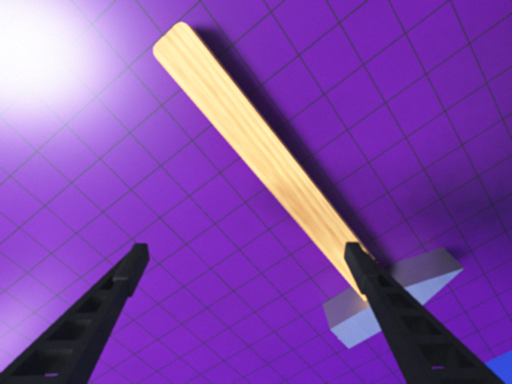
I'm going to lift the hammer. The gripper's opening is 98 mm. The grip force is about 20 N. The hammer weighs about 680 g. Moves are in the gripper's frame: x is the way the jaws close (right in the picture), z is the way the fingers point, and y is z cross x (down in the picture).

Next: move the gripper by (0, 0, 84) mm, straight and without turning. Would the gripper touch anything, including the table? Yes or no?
Yes

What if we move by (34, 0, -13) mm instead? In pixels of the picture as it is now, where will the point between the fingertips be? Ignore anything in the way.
(319, 266)

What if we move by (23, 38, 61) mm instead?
(278, 246)
